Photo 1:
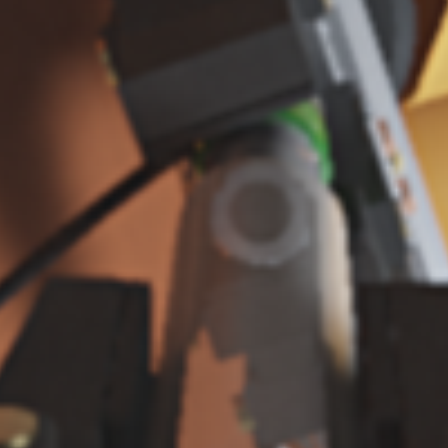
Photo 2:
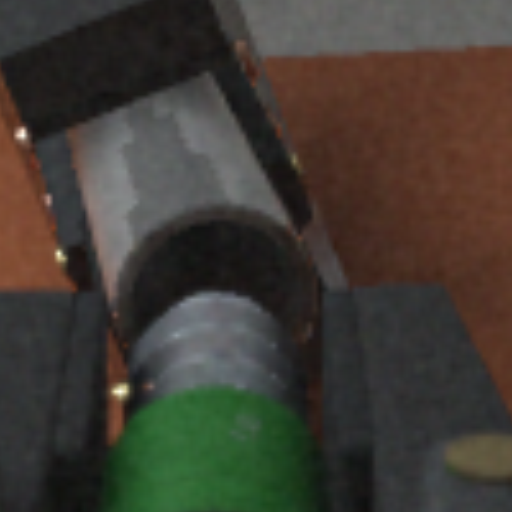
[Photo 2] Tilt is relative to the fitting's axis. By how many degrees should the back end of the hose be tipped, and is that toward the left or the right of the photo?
7°, toward the right.
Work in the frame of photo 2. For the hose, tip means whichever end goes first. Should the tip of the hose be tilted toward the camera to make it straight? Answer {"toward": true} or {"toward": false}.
{"toward": false}
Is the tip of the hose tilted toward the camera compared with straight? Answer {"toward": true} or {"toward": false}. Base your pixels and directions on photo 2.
{"toward": true}
